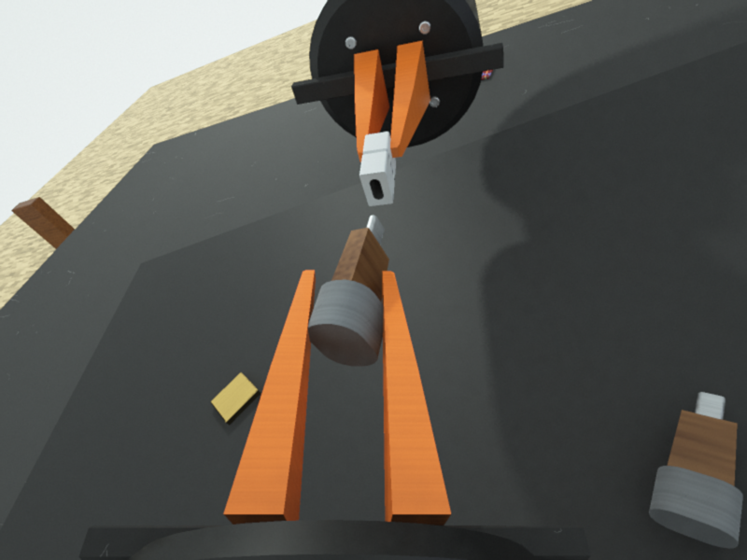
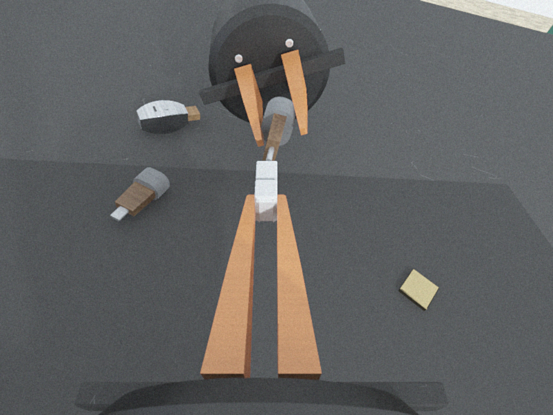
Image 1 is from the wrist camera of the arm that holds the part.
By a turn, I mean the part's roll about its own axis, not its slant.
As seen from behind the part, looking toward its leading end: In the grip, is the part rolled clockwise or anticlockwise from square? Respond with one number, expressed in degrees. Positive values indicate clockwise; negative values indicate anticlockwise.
-28

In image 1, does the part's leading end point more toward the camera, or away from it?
Away

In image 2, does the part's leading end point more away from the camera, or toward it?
Toward
